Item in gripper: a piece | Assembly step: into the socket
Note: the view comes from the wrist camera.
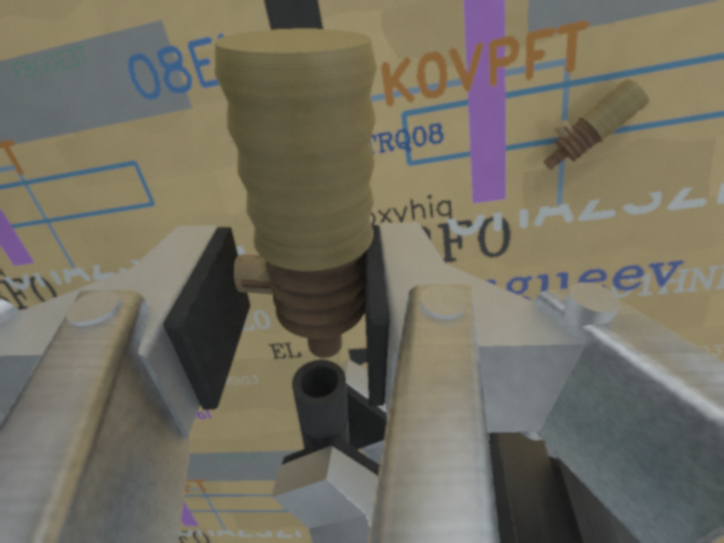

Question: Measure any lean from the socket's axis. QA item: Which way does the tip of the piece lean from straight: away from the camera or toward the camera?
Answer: The tip leans 2° away from the camera.
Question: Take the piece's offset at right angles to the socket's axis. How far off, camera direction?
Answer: 2.2 mm too far from the camera.
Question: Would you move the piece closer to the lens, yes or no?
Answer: Yes
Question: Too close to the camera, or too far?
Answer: Too far.
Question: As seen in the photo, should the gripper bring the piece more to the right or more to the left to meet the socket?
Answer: It should bring it more to the left.
